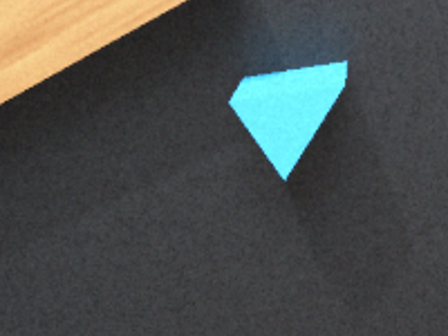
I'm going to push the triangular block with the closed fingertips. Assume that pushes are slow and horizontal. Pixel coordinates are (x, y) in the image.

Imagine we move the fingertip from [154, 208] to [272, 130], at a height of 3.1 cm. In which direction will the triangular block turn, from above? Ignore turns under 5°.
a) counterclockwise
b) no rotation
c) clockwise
b

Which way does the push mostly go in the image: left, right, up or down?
right
